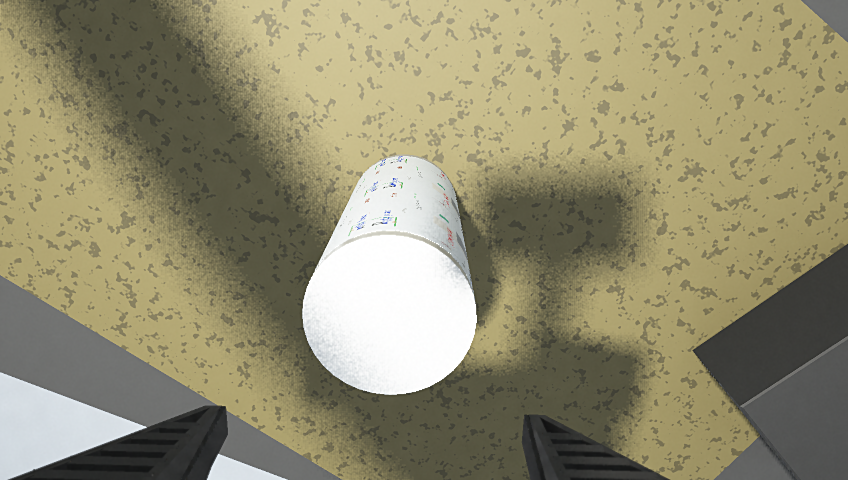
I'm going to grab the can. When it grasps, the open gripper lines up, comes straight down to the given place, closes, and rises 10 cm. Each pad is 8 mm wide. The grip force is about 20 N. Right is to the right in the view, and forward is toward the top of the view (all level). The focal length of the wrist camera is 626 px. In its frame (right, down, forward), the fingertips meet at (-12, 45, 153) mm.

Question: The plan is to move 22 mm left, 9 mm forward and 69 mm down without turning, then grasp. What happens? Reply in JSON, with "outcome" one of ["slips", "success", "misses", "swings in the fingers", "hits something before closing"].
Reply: {"outcome": "hits something before closing"}
